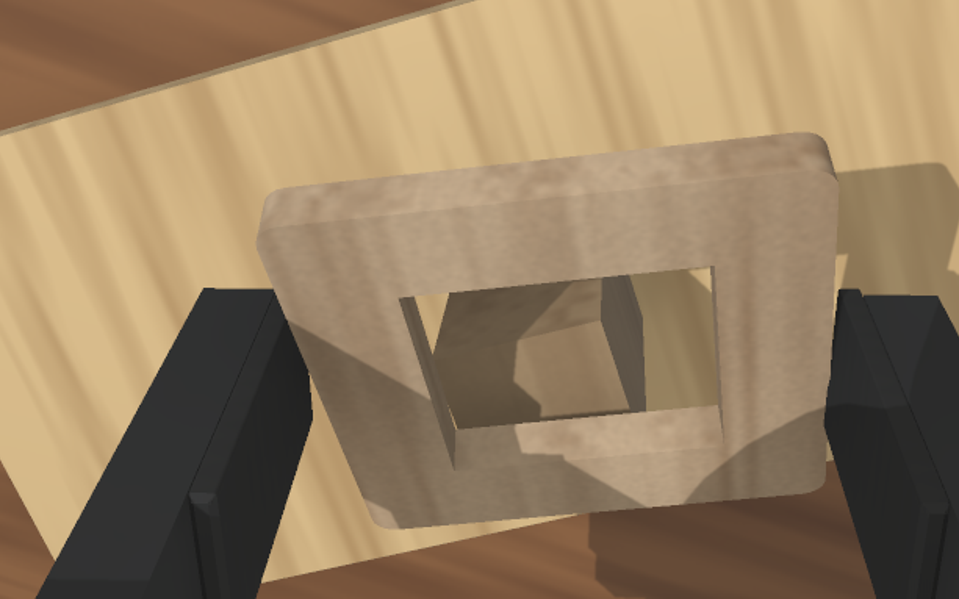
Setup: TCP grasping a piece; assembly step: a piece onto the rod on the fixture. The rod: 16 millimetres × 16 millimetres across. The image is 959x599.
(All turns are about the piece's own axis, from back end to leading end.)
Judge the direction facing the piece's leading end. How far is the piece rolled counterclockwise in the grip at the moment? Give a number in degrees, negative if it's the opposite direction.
-7
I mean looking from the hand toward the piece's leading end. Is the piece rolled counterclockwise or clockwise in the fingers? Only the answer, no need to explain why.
counterclockwise
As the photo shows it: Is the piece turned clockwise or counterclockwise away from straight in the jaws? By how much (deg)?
7° counterclockwise
